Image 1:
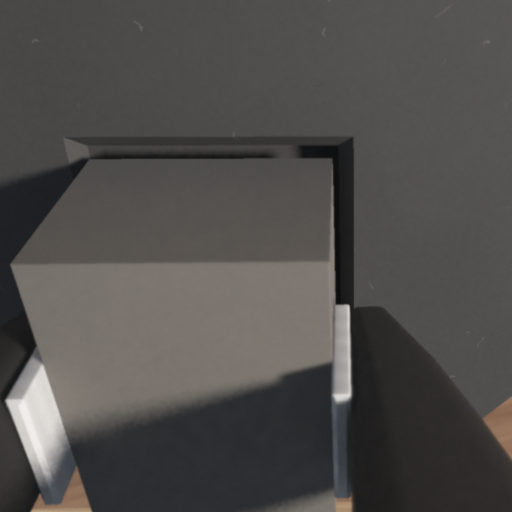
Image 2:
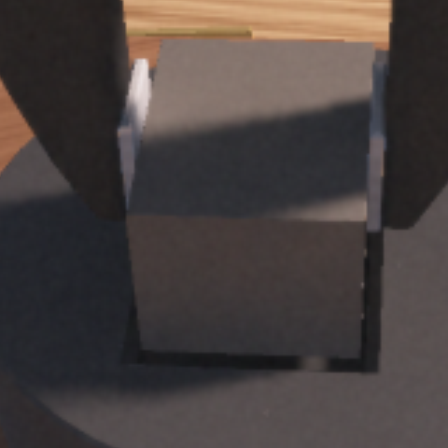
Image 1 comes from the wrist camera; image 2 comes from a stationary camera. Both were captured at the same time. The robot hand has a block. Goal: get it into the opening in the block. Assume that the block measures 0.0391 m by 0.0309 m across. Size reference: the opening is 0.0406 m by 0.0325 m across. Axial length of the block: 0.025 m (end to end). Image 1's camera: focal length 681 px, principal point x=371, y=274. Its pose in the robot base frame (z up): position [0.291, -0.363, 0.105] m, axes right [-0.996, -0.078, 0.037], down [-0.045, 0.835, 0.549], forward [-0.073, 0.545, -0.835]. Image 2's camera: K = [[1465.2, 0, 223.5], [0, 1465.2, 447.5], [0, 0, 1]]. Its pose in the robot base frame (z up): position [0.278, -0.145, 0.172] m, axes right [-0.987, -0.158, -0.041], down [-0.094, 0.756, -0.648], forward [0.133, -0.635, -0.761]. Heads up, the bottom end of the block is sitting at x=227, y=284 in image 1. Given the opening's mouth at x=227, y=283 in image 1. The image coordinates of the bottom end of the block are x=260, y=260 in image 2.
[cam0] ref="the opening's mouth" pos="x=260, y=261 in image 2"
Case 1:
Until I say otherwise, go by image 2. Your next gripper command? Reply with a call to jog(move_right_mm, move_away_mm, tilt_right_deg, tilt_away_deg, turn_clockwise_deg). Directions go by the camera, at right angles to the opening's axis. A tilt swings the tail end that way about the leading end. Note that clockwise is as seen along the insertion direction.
jog(0.0, 0.1, 0, 0, 0)
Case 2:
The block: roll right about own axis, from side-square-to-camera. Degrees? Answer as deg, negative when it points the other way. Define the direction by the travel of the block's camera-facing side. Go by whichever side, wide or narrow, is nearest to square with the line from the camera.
-6
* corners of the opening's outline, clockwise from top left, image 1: x=82, y=151, x=338, y=151, x=341, y=386, x=138, y=389
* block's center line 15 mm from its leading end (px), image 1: x=211, y=351
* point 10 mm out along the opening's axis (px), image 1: x=217, y=325
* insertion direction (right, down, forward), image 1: [-0.04, -0.55, 0.84]
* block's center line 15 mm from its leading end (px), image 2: x=258, y=182
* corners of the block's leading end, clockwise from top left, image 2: x=173, y=174, x=368, y=179, x=360, y=358, x=141, y=350
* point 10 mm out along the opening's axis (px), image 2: x=259, y=209
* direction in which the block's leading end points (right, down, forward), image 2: [0.04, 0.65, 0.76]
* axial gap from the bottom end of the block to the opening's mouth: 0 mm
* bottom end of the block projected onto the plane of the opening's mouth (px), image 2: x=260, y=261
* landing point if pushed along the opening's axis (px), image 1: x=227, y=283
